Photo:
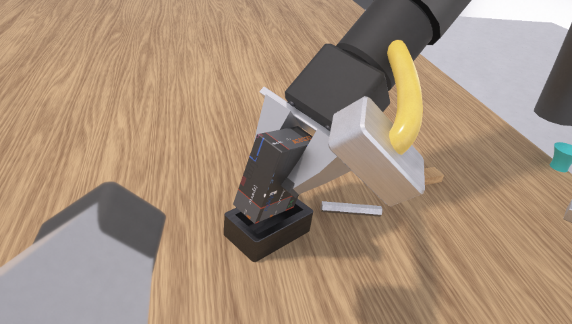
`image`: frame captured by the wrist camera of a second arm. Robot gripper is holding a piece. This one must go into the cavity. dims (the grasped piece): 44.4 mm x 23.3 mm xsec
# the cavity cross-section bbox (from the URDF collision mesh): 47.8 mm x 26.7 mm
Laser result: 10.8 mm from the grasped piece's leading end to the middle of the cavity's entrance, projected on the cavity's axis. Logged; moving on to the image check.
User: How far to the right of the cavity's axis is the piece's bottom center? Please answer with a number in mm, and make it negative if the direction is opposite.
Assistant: -4.9
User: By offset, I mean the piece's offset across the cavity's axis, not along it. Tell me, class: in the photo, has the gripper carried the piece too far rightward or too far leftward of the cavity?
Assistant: It has carried it too far leftward.
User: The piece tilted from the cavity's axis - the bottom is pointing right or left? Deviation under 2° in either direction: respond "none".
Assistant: Left
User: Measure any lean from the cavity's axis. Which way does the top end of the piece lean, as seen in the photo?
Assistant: Right
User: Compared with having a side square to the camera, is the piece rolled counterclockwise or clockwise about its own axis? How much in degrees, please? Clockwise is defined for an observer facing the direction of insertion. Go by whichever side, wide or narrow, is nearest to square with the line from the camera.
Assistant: 32° clockwise
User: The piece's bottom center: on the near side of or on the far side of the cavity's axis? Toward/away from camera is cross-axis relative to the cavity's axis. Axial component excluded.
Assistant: Near side
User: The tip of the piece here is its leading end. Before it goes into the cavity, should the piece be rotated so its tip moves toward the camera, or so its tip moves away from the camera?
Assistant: It should be rotated so its tip moves away from the camera.
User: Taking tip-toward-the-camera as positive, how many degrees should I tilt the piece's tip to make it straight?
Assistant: -4 degrees
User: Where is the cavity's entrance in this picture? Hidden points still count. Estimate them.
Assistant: [269, 212]
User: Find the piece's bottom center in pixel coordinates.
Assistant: [264, 206]
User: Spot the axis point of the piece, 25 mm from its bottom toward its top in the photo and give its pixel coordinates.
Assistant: [274, 179]
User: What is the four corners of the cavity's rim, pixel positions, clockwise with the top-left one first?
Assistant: [234, 214], [281, 192], [303, 209], [257, 234]
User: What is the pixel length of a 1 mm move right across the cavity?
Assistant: 1.3
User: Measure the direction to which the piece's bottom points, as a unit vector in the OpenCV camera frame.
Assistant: [-0.33, 0.83, 0.46]
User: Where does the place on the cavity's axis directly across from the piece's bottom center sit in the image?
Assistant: [271, 201]
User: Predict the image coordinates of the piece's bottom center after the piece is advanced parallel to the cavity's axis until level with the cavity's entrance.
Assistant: [262, 217]
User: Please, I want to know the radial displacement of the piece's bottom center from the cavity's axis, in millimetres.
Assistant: 8.8
